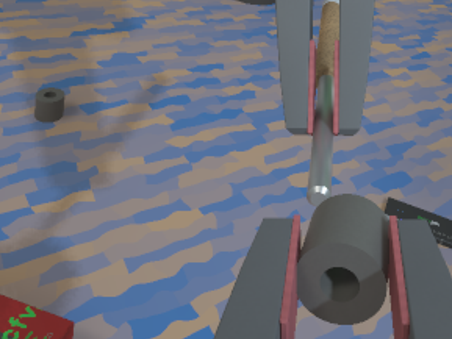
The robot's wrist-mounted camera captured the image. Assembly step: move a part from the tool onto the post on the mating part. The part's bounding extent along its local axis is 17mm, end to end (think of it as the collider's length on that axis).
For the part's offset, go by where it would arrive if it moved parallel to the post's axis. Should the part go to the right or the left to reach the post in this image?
The left
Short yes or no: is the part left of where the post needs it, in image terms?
No
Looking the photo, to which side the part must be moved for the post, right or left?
Left
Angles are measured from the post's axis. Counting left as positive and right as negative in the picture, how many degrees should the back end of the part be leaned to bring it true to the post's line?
-7.6°
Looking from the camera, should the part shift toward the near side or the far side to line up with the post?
Far side
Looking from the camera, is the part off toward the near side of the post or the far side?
Near side
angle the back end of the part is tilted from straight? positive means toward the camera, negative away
+4.2°
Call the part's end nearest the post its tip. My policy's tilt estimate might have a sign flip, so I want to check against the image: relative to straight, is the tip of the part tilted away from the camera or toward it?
The tip is tilted away from the camera.
